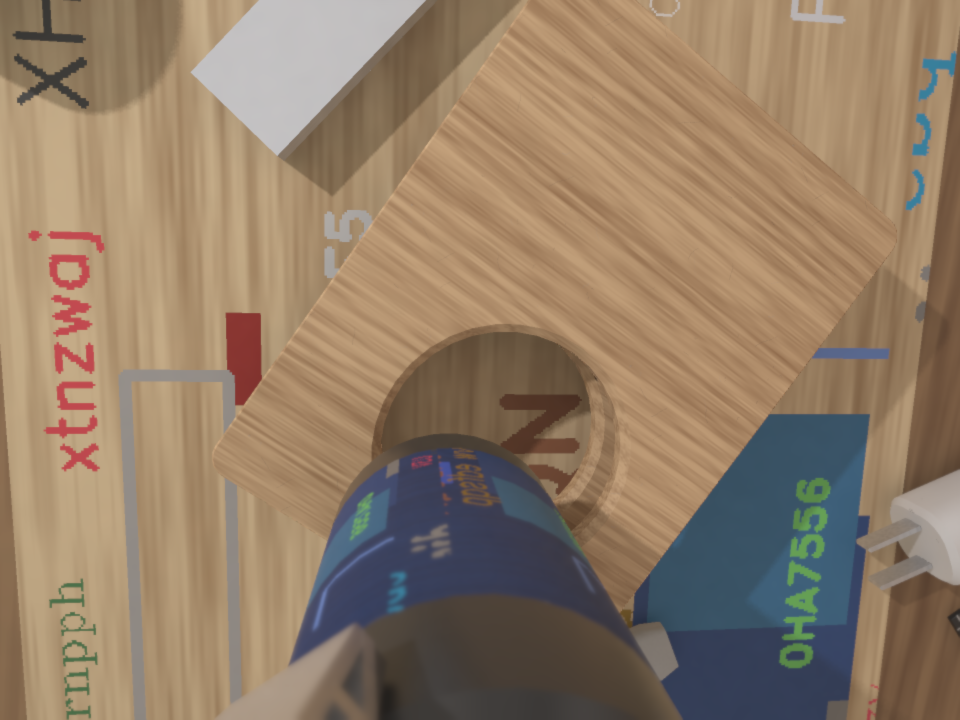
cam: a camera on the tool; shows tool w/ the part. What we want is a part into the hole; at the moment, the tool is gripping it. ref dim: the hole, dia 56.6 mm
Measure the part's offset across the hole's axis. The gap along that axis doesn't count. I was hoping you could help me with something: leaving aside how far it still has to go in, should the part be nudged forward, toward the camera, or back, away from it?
forward
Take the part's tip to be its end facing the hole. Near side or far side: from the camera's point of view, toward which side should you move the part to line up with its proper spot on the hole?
Near side
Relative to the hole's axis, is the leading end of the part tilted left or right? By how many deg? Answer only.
1° right
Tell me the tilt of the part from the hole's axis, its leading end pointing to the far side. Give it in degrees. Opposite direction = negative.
3
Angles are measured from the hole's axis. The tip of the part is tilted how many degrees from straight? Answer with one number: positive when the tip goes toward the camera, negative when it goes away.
-3°
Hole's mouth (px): (503, 454)
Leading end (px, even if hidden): (446, 541)
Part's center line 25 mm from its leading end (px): (451, 589)
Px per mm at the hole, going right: 4.3
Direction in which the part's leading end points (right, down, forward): [-0.09, -0.12, 0.99]
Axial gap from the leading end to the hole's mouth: 12.5 mm
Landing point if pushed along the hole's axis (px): (441, 520)
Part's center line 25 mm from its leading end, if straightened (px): (457, 595)
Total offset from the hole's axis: 21.1 mm
